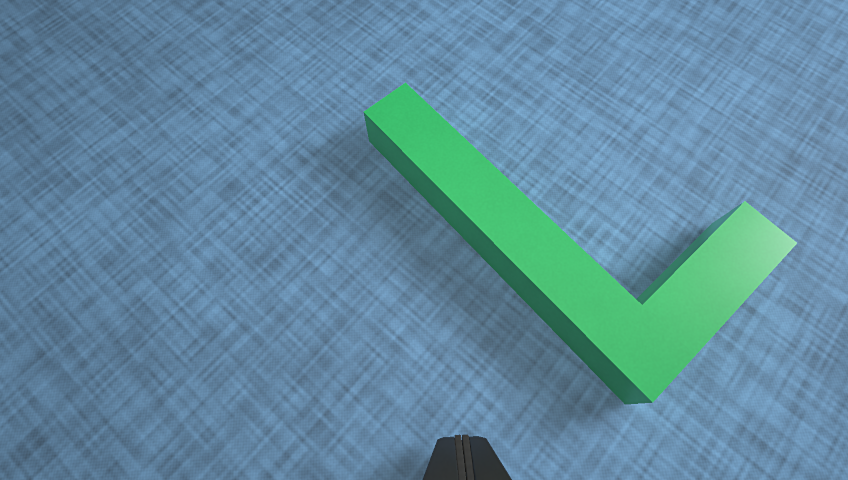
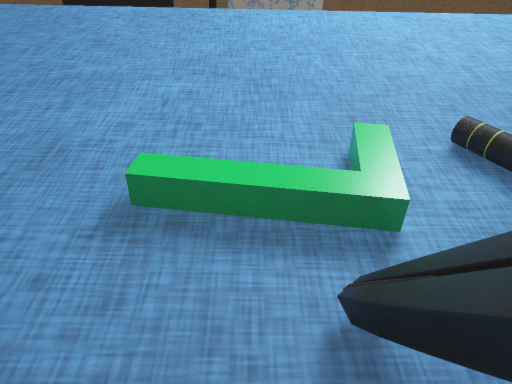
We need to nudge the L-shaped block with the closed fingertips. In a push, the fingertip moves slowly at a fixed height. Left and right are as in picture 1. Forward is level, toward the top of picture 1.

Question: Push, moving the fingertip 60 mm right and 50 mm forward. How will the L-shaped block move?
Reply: It slides, and turns counterclockwise by about 30° (seen from above).
